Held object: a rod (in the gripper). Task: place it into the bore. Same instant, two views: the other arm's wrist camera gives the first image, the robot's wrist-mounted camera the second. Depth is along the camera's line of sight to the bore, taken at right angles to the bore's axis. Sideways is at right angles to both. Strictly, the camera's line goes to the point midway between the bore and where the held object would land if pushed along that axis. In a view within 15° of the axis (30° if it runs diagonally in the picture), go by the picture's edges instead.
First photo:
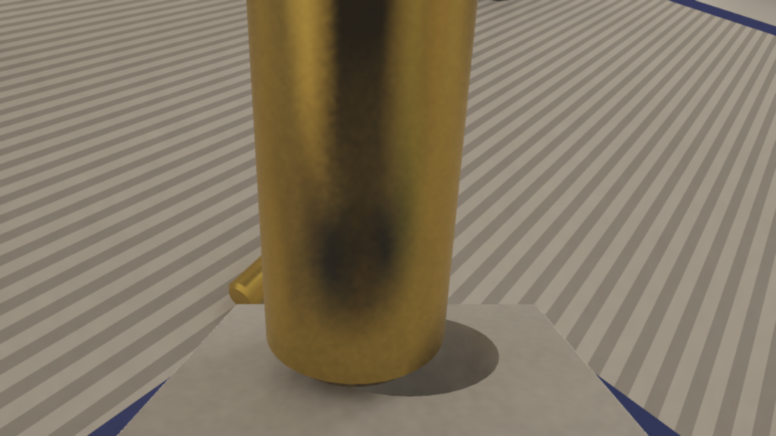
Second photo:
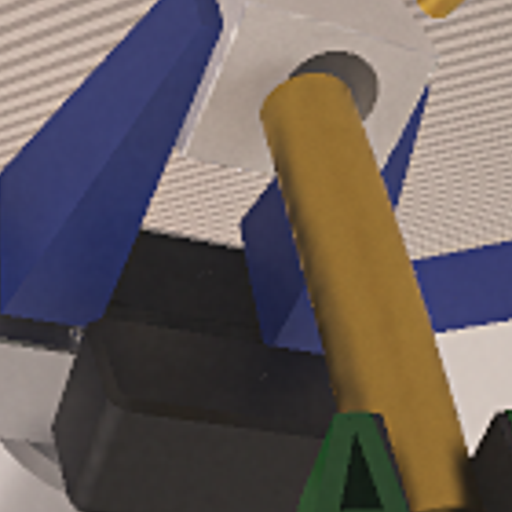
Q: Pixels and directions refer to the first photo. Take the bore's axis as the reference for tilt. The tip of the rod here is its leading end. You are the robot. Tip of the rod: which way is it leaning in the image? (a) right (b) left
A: b
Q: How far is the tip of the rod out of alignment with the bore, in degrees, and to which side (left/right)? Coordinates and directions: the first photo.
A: 2 degrees, left
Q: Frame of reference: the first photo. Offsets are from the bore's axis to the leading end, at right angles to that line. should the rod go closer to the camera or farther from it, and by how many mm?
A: farther from the camera, 1.3 mm
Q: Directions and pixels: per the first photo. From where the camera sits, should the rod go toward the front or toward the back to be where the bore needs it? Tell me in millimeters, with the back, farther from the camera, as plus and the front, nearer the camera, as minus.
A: +1.3 mm
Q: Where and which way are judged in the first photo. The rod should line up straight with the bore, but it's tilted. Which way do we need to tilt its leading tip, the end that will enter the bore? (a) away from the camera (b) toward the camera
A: b
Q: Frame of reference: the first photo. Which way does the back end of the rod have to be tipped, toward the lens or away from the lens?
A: Away from the lens
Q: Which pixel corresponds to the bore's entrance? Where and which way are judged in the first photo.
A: x=406, y=348
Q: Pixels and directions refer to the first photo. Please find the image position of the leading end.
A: x=355, y=342
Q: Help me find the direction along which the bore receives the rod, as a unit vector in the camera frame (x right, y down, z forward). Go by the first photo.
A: [0.00, 0.98, 0.18]
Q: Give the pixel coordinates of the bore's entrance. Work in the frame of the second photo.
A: x=330, y=95
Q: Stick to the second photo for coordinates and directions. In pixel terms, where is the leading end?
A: x=304, y=101
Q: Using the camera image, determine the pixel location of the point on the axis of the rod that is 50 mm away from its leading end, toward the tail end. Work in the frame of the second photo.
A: x=389, y=384
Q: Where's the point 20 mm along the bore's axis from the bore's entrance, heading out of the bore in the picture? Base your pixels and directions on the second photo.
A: x=371, y=173
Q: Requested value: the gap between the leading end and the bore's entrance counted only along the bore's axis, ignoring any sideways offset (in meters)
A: 0.0012 m
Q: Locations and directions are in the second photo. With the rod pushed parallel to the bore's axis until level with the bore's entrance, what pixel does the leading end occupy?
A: x=302, y=97
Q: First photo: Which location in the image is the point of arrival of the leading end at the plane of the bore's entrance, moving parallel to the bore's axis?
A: x=356, y=355
